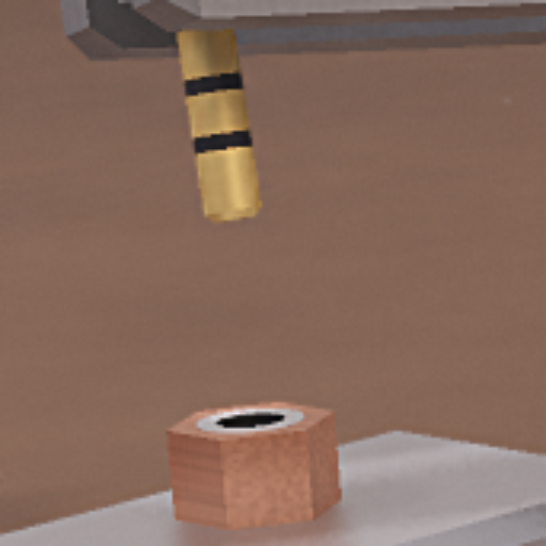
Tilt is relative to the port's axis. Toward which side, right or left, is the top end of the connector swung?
left
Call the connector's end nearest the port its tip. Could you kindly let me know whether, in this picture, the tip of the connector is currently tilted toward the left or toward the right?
The tip is tilted toward the right.
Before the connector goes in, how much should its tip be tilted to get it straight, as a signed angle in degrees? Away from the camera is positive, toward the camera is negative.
+10.4°
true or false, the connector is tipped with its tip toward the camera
true
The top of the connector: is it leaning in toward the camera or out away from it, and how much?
Out away from the camera, 10.4 degrees
